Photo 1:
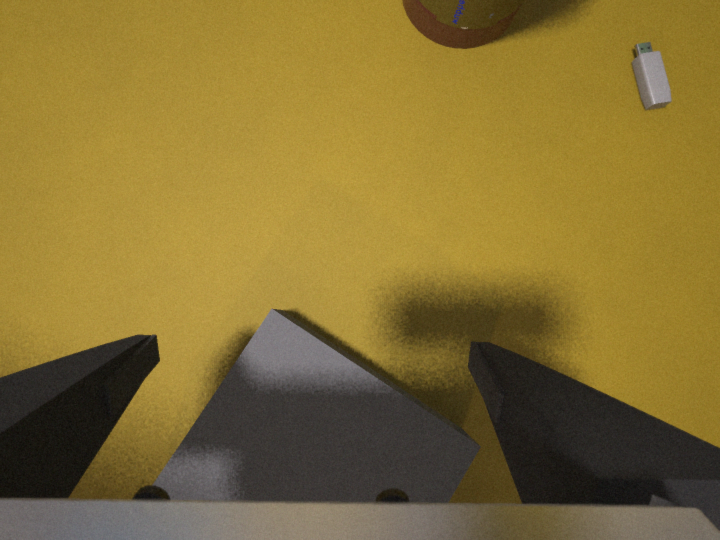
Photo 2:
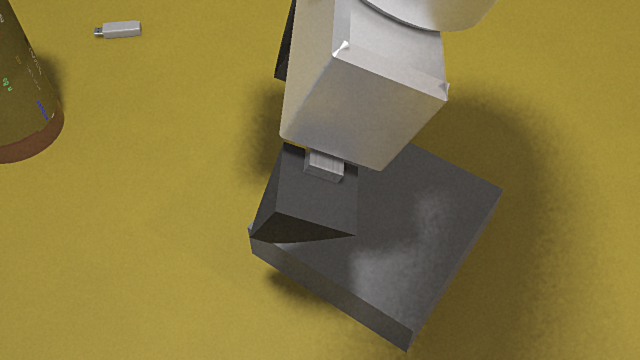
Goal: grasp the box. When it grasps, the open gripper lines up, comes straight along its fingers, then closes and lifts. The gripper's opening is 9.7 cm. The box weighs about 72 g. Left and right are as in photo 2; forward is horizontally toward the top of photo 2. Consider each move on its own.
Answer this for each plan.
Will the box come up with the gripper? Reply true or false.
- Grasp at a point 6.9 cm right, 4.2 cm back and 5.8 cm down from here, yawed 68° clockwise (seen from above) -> false
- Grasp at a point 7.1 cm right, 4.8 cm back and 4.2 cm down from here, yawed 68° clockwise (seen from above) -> false
